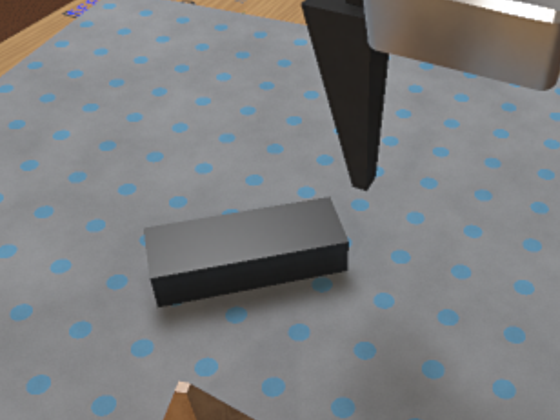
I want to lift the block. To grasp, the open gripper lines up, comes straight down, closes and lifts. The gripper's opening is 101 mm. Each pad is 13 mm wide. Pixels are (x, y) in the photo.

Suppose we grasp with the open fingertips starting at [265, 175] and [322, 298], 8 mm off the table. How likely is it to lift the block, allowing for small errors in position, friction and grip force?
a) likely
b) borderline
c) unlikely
a
